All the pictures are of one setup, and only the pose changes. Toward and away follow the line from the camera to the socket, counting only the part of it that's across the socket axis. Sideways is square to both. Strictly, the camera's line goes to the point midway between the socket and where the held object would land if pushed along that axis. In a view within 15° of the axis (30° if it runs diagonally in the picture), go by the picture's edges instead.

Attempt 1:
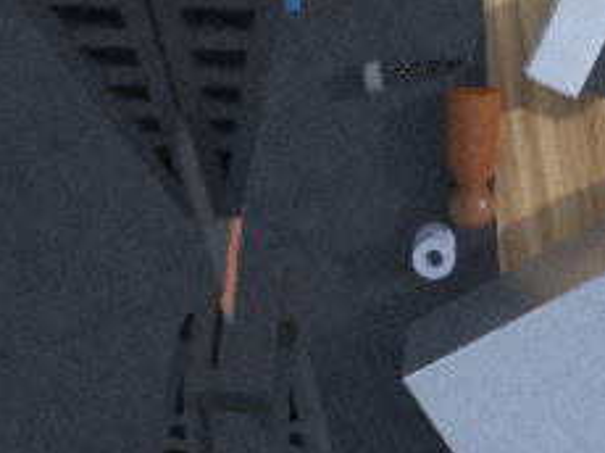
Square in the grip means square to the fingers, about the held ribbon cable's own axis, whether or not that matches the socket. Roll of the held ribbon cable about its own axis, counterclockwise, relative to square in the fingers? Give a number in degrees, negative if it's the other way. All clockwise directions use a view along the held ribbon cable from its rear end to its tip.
0
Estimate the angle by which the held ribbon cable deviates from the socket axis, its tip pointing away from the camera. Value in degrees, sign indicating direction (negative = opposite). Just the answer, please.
-4
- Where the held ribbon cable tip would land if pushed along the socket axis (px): [244, 306]

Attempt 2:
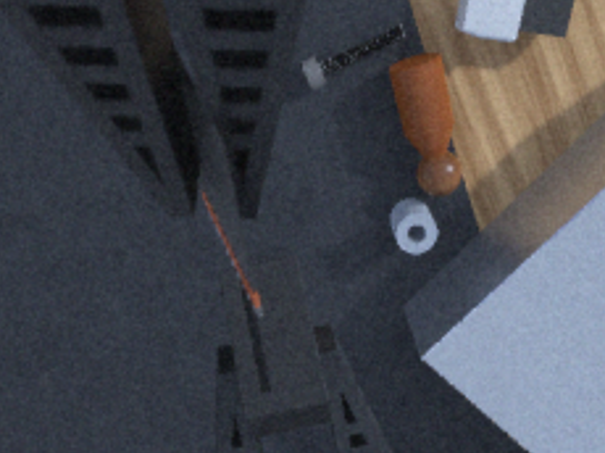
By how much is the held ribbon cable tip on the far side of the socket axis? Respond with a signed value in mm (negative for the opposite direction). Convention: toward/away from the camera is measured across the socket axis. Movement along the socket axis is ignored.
7.3
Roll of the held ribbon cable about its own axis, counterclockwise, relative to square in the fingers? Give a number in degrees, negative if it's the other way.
27
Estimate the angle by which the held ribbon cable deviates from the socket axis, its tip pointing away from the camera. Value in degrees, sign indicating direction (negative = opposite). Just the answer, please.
-3
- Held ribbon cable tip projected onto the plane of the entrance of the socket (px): [248, 306]

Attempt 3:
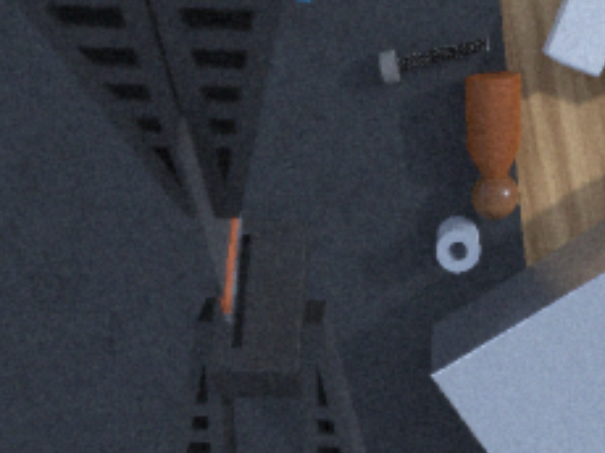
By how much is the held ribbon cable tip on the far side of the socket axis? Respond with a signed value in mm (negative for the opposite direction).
0.0
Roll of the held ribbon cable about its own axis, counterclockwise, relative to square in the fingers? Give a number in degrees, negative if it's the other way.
0
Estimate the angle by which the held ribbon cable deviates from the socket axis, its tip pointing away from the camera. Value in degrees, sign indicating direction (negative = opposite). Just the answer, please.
0
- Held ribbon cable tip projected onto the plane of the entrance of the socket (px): [241, 288]

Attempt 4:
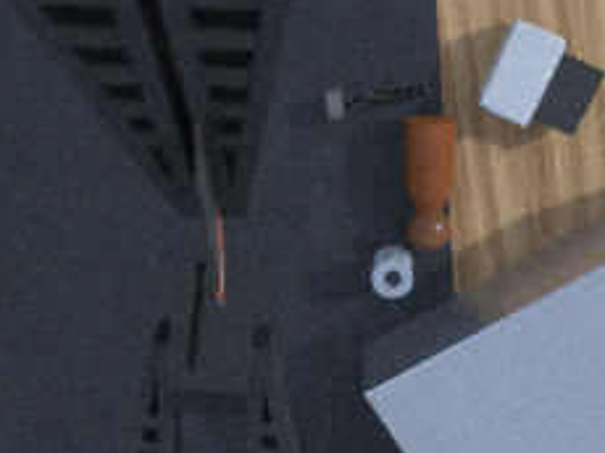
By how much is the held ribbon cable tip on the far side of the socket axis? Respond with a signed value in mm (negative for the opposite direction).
0.9
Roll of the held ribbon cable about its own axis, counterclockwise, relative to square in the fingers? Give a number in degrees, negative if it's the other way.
5
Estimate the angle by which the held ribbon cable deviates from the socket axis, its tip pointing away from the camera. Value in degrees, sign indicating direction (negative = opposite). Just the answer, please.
10
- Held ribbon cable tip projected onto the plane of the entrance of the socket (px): [226, 306]

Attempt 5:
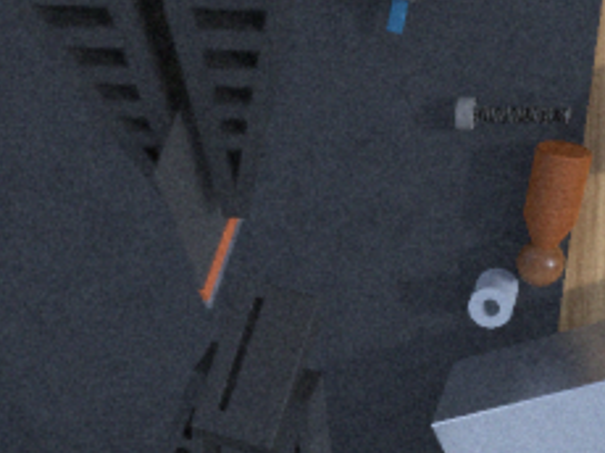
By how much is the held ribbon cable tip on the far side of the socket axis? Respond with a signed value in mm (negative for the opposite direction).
15.5
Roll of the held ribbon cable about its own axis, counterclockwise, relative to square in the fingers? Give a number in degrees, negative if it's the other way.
-15
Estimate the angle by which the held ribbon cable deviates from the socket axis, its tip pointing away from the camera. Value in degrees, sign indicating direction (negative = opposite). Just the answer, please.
1
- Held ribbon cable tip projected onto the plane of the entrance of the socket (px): [242, 287]

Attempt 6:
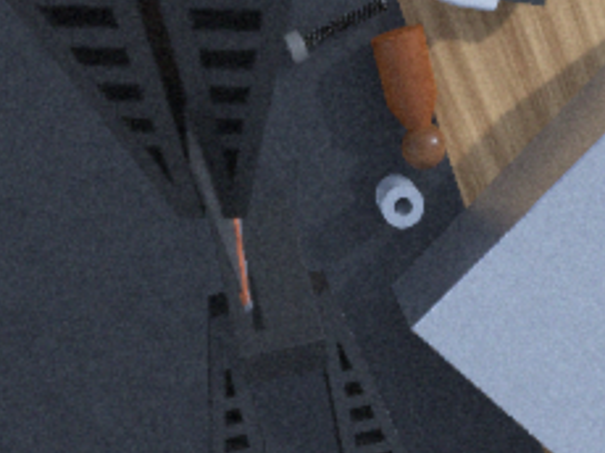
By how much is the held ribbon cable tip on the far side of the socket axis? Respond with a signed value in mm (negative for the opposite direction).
-2.3
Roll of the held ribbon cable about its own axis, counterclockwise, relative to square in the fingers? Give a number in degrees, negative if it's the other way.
10
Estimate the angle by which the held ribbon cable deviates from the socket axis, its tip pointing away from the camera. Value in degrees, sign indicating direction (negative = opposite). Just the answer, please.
5
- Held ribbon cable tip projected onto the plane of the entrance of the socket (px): [248, 283]
